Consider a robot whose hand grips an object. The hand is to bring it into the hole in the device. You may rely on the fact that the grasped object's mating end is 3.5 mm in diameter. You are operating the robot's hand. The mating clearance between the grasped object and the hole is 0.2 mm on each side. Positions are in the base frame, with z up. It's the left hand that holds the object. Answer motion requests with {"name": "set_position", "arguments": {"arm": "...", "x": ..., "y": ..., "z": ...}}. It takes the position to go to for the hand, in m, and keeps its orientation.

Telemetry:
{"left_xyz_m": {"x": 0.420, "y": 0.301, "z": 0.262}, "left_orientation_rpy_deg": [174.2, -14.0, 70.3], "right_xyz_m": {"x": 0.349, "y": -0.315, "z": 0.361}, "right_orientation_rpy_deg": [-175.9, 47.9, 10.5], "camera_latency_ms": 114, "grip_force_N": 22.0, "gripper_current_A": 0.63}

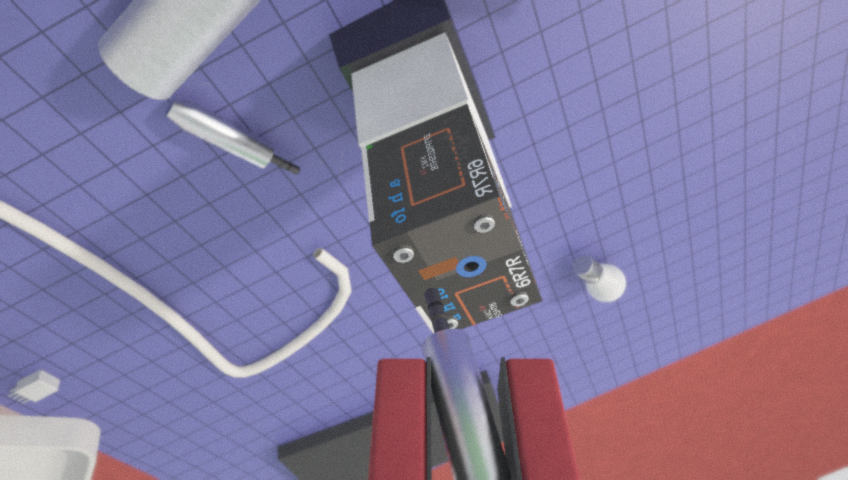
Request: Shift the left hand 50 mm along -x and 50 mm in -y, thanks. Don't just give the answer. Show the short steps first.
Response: Now at {"x": 0.420, "y": 0.301, "z": 0.262}
Move by {"x": -0.050, "y": -0.050, "z": 0.000}
x: 0.420 - 0.050 = 0.370
y: 0.301 - 0.050 = 0.251
z: 0.262 + 0.000 = 0.262
Answer: {"name": "set_position", "arguments": {"arm": "left", "x": 0.370, "y": 0.251, "z": 0.262}}
